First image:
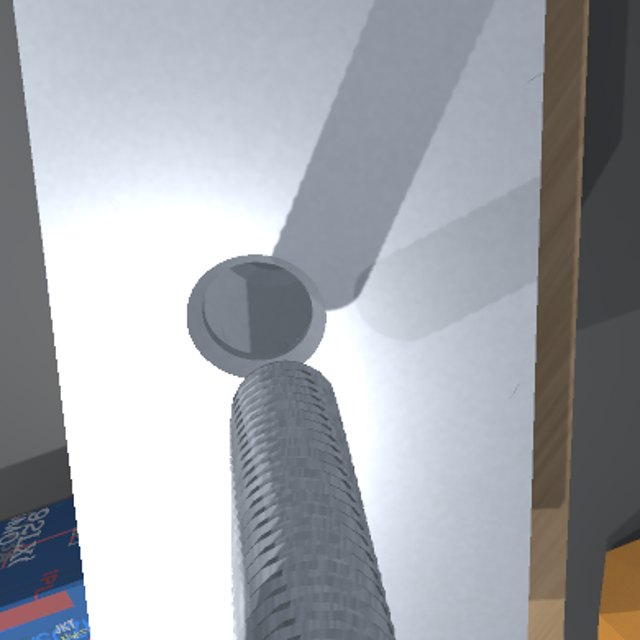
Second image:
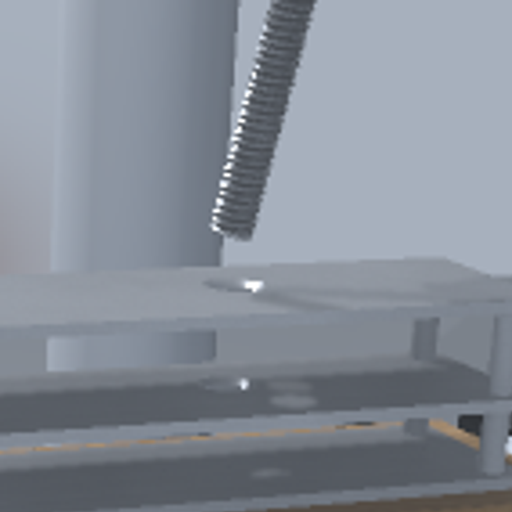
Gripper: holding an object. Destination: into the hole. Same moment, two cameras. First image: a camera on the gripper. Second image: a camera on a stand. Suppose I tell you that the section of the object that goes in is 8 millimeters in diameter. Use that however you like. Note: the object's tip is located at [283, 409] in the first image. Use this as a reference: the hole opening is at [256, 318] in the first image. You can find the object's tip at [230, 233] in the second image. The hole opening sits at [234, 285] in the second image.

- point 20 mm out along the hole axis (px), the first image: [229, 463]
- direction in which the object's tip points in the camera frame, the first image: [-0.18, -0.16, 0.97]
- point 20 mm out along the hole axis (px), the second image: [242, 166]
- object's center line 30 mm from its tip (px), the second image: [279, 54]
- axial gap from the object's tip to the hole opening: 9.3 mm
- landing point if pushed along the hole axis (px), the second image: [227, 288]
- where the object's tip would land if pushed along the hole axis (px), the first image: [291, 346]
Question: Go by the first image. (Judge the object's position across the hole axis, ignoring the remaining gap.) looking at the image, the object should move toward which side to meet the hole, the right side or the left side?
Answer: the left side
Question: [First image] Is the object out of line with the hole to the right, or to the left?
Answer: right
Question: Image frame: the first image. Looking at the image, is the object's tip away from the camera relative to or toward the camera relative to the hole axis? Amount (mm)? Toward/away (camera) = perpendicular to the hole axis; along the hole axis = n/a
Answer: away, 2.2 mm
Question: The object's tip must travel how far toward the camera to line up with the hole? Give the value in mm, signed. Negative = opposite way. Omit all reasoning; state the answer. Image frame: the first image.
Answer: 2.2
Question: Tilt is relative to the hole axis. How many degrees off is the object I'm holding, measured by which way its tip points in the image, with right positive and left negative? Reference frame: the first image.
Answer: -5°
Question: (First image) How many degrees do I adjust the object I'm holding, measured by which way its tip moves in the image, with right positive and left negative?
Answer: 5°
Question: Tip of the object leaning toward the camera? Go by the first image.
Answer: No
